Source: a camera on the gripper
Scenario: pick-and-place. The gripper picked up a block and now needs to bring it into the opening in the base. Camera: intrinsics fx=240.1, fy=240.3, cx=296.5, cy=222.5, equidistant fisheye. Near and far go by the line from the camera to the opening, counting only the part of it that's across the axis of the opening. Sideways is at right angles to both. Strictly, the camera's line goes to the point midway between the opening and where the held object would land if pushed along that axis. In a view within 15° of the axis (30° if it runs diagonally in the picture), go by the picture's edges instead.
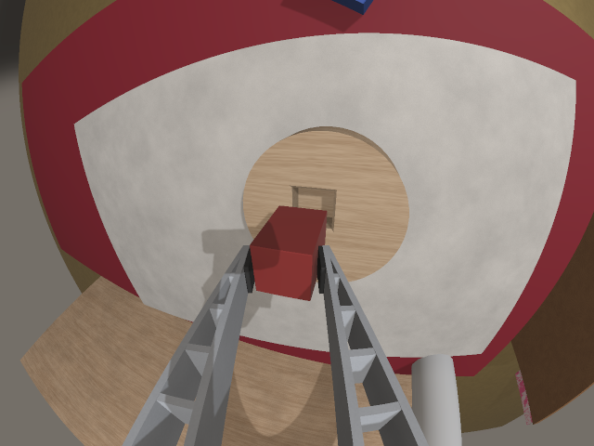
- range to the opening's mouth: 19.4 cm
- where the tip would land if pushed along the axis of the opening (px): (311, 209)
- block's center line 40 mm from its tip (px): (286, 264)
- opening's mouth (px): (311, 209)
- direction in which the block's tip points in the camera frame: [0.25, -0.47, 0.84]
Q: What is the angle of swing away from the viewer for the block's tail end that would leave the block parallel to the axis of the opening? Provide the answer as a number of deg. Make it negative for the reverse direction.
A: 0.0
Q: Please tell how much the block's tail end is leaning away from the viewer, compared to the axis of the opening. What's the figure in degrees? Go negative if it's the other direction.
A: 0.0
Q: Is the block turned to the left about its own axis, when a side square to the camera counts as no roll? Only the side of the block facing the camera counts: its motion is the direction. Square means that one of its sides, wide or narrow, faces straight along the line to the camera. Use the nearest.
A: yes
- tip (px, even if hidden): (302, 228)
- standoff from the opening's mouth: 31.6 mm
